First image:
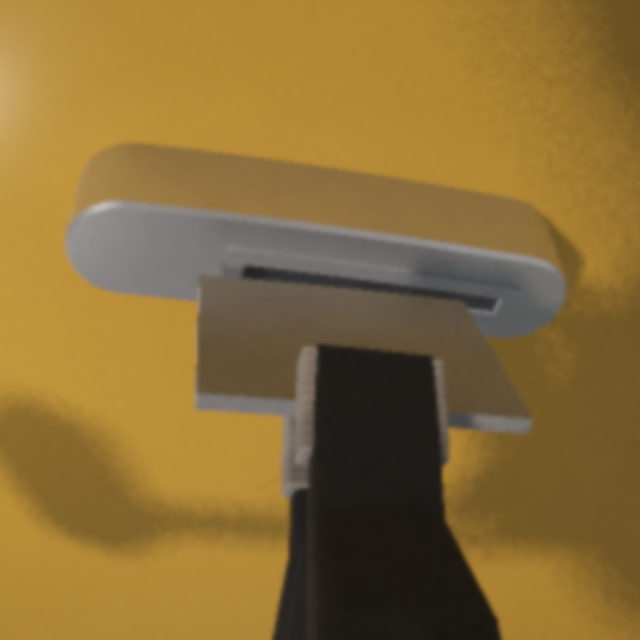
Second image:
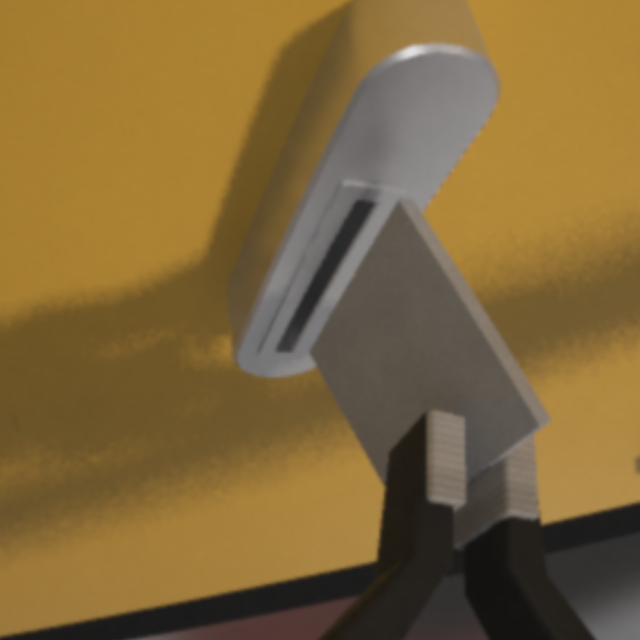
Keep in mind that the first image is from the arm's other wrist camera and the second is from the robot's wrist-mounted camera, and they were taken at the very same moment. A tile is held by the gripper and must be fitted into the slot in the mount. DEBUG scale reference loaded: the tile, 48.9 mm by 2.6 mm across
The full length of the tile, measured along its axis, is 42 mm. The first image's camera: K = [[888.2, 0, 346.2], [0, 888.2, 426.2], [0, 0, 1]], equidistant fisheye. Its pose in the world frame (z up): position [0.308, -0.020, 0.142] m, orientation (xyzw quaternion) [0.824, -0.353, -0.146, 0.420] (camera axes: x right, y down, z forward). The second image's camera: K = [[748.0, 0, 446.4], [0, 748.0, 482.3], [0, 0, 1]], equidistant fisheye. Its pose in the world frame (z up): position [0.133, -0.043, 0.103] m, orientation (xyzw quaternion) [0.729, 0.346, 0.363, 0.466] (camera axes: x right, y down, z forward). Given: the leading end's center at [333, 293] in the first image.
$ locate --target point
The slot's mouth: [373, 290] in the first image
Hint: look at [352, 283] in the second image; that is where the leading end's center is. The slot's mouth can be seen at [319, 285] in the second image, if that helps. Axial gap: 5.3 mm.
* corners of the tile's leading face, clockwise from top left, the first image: [199, 274], [462, 300], [459, 313], [197, 287]
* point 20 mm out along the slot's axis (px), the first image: [382, 369]
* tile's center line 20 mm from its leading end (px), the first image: [348, 343]
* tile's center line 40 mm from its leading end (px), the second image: [462, 471]
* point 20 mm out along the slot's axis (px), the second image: [334, 375]
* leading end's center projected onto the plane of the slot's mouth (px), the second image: [348, 260]
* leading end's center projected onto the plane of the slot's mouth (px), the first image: [332, 273]
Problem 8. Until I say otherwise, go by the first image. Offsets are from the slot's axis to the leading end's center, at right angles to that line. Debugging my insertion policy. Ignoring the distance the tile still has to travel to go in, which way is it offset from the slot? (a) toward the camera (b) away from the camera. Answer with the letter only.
a
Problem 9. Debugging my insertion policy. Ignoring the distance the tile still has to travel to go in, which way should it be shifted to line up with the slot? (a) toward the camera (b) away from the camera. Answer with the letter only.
b
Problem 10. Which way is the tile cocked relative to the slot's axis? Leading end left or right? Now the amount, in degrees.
left, 6°
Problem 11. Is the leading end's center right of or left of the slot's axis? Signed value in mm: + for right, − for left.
-7.5
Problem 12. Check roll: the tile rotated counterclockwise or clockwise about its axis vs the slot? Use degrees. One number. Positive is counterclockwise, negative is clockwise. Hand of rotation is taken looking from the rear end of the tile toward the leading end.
1
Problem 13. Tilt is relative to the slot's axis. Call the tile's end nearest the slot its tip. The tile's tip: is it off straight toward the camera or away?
Away, by 20°.
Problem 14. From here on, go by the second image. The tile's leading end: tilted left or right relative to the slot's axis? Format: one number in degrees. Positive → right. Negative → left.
-19
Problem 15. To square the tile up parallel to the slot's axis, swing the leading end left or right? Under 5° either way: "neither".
right
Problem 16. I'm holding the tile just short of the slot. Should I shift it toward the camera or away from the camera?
I should shift it away from the camera.
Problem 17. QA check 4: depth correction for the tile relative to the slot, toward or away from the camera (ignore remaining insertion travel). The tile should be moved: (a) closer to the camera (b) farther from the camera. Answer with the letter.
b
